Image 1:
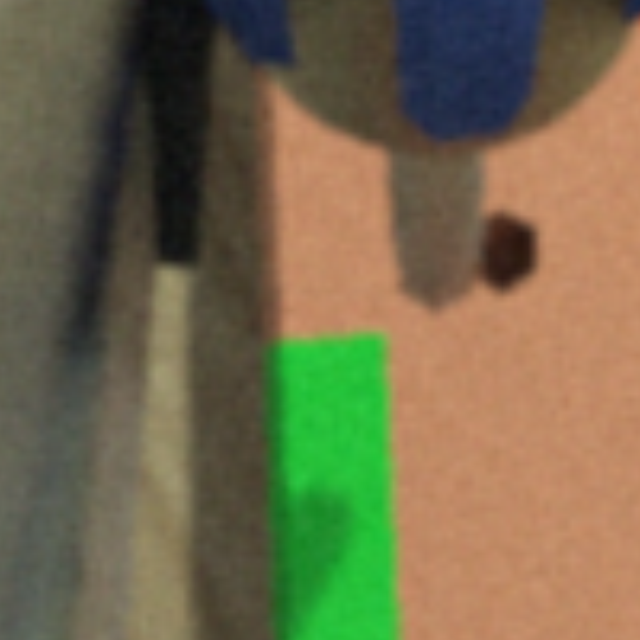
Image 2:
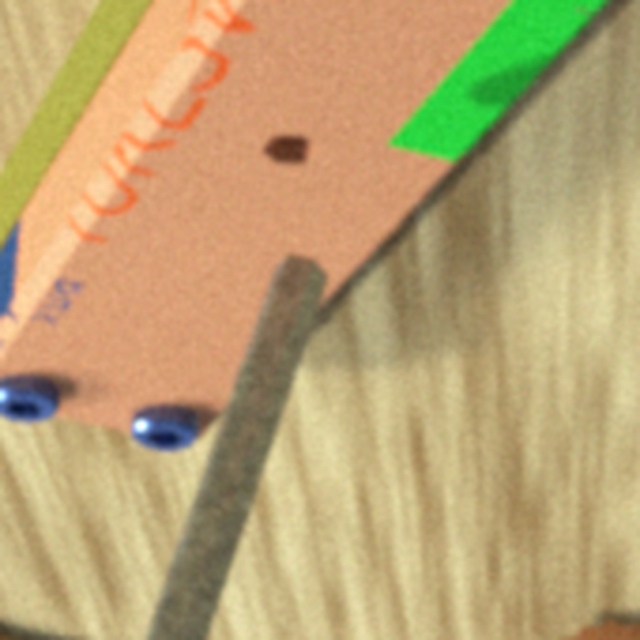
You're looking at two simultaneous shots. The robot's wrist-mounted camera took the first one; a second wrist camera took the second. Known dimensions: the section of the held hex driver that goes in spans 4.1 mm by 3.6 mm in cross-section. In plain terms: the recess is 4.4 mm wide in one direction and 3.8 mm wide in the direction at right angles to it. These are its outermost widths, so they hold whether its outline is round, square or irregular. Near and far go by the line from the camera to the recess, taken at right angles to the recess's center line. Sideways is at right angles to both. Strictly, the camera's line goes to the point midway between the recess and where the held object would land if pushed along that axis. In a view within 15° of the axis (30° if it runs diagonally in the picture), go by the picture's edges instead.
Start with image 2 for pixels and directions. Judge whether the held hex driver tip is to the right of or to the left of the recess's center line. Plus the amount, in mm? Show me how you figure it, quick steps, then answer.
Leading end at [302, 269], recess at [289, 149]
Gap along the axis ≈ 11.6 mm
Pushed straight in, it lands at [307, 135]
Its miss has a component of 17.2 px to the right
Scale that way ≈ 13.26 px/mm
Offset = 17.2 / 13.26 = 1.3 mm
Answer: right, 1.3 mm
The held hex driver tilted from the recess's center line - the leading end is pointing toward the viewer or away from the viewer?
away
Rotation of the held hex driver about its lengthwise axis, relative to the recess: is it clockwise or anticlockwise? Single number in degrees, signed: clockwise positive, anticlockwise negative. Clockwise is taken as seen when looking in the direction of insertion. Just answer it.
3
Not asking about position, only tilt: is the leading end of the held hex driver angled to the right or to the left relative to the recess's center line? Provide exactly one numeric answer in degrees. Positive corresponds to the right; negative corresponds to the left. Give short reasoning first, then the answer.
Leading end at [302, 269]
20 mm back along its center line: [225, 493]
If it were straight, that would be at [293, 517]
The difference has a component of 68.7 px to the left
At about 14.21 px/mm, that's 68.7 / 14.21 = 4.8 mm
Its back end leans asin(4.8 / 20) = 14° that way, so its leading end points to the right
Answer: 14
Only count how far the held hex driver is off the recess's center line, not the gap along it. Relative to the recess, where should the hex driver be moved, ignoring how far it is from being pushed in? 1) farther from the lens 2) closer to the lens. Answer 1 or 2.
1
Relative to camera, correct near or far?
Far
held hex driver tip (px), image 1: [436, 270]
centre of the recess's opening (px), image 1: [501, 251]
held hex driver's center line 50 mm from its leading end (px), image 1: [436, 83]
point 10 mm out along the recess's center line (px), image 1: [450, 225]
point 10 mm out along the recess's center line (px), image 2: [285, 264]
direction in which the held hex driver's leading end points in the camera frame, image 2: [0.32, -0.86, 0.38]
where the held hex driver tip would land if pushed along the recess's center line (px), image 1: [496, 298]
